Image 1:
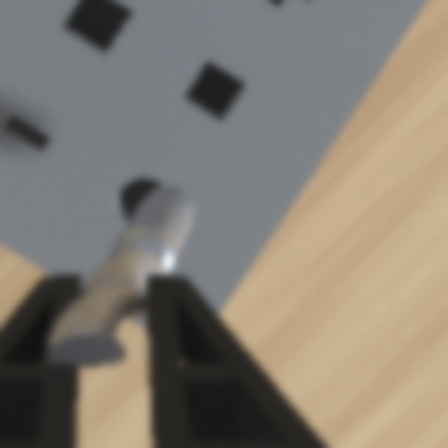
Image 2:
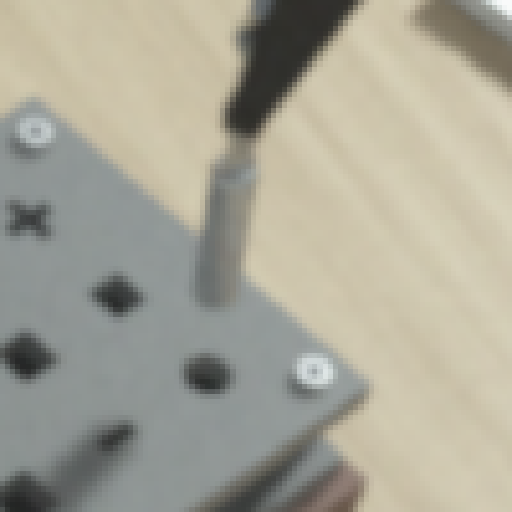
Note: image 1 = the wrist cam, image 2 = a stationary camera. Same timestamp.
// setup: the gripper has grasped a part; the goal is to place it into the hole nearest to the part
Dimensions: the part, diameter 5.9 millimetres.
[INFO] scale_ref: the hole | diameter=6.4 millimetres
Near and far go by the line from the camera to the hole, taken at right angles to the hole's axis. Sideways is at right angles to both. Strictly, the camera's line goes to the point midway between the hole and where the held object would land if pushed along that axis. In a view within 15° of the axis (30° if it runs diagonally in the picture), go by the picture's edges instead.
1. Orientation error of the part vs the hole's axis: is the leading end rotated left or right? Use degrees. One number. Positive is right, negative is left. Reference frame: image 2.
5
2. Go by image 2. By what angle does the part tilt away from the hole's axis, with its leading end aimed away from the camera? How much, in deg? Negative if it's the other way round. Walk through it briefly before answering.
If it were straight, the part would be seen about 41° from end-on
It's seen about 34° from end-on
Its tail end leans 41 - 34 = 7° closer to the camera, so its leading end points farther from the camera
So: 7
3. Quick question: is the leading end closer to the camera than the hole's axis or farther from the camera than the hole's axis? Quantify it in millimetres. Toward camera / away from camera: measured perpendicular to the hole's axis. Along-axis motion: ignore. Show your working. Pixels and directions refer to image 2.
Image 2: leading end at [214, 294], hole at [207, 374]
Image 1: leading end at [169, 210], hole at [143, 202]
Let g be the gap along the axis, d the offset away from image 2's camera, and s the offset to the right in image 2
s ≈ -2.3 mm
In image 2 it looks 10.2 mm out along the axis: 0.64 g + 0.77 d = 10.2
In image 1 it looks 3.0 mm across the axis (right is positive): 1.0 d = 3.0
Solving: g = 12.3 mm, d = 3.0 mm
So: Farther, 3.0 mm
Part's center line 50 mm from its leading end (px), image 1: [109, 311]
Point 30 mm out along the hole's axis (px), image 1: [142, 273]
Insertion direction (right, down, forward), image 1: [0.02, -0.22, 0.98]
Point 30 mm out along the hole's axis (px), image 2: [254, 229]
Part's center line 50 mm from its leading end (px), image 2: [252, 63]
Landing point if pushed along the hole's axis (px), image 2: [195, 352]
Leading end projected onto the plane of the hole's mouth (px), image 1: [168, 185]
